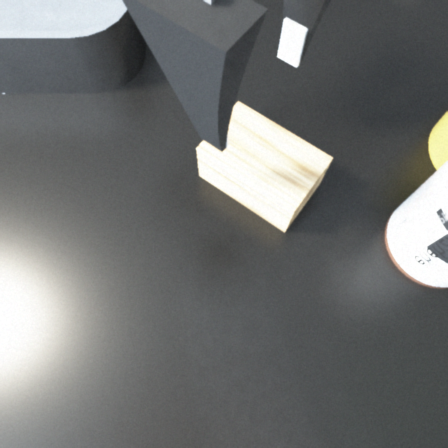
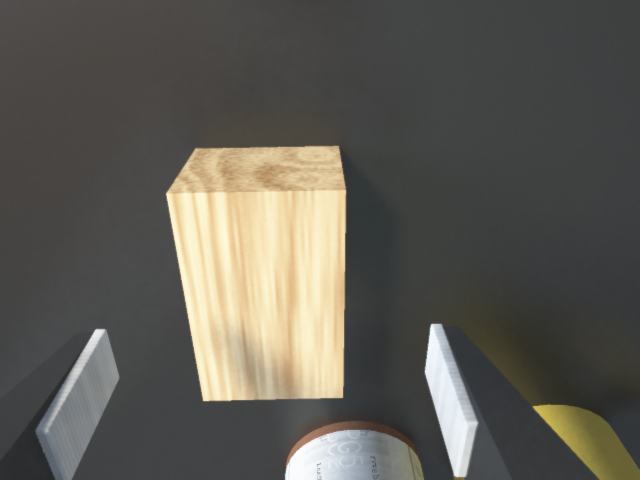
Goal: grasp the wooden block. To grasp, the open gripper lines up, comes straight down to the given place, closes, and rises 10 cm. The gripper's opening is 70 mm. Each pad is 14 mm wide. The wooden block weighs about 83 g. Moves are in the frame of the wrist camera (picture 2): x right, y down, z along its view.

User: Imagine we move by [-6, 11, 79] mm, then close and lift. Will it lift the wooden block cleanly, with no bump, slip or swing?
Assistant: Yes.

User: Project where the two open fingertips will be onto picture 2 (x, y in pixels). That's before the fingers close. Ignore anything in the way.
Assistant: [184, 334] and [365, 331]

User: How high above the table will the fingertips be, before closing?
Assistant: 10 mm

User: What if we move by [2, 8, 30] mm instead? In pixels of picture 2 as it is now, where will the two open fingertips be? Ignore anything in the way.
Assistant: [166, 357] and [412, 353]

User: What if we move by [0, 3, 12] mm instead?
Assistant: [134, 356] and [416, 351]
